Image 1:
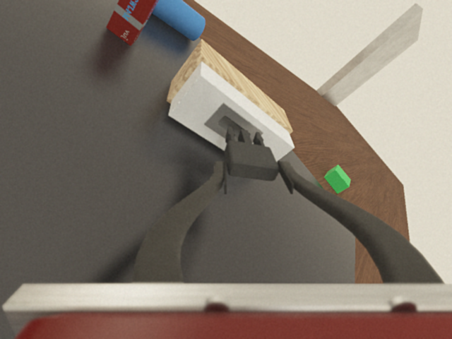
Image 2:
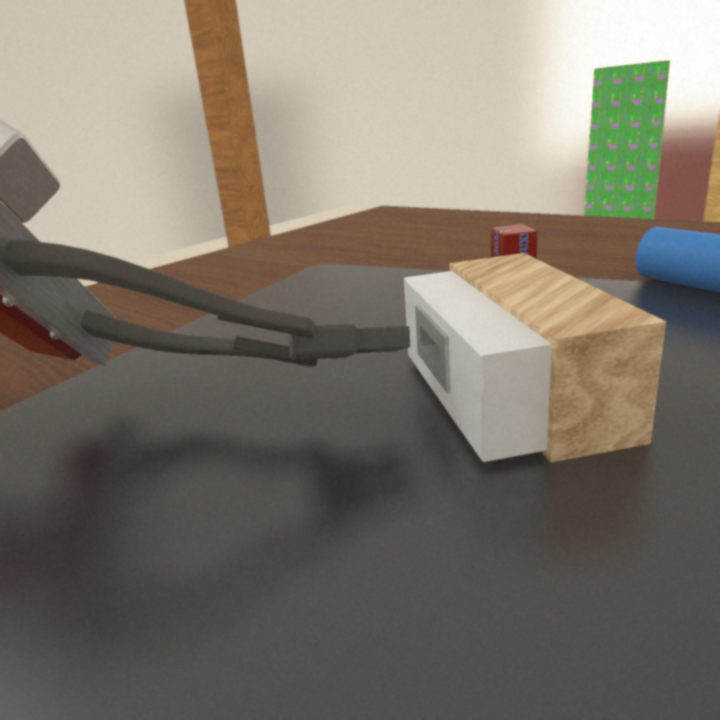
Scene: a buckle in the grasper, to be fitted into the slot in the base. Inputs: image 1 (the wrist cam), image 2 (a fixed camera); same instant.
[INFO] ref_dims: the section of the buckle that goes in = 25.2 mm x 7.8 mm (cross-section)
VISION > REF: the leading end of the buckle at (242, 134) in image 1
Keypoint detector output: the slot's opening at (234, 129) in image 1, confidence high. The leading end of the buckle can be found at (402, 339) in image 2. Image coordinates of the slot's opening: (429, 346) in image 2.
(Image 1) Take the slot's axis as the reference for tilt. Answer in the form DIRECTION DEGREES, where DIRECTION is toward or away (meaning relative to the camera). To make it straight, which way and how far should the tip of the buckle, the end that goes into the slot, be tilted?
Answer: toward 4.6
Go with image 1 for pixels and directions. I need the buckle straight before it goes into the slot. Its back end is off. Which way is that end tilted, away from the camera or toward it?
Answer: Toward the camera.
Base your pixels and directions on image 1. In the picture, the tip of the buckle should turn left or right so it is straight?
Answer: right
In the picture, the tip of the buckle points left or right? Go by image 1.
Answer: left
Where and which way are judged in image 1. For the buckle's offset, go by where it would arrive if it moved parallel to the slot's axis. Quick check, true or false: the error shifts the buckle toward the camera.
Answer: True
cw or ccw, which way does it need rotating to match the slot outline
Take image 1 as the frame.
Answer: cw
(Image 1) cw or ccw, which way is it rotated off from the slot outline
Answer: ccw
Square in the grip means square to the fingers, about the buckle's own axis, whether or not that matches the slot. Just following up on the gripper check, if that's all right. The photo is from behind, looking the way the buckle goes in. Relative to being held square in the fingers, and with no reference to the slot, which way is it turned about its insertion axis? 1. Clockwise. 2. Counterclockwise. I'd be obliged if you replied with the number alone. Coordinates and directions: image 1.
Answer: 1
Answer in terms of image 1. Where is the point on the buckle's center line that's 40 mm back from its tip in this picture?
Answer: (253, 169)
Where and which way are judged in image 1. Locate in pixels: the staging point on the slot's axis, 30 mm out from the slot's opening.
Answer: (237, 155)
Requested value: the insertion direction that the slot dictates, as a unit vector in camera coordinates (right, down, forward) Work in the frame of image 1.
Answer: [-0.05, -0.69, 0.73]
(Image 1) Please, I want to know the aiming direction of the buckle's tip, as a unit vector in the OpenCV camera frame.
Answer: [-0.11, -0.62, 0.78]
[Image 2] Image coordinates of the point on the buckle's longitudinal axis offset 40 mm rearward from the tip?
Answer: (297, 343)
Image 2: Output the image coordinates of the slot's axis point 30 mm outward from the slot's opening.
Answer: (354, 358)
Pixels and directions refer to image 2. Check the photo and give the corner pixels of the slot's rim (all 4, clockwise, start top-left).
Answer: (419, 324), (439, 347), (440, 370), (420, 345)
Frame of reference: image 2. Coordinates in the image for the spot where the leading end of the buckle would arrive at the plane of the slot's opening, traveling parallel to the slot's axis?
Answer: (430, 335)
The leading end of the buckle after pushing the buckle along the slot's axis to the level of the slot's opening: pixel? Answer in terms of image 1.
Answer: (241, 125)
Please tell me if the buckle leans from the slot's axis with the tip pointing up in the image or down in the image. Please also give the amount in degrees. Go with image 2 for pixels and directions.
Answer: Down, 6.0°
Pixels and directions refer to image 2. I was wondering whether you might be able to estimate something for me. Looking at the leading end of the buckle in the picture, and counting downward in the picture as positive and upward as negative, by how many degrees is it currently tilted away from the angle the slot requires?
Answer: +6.0°
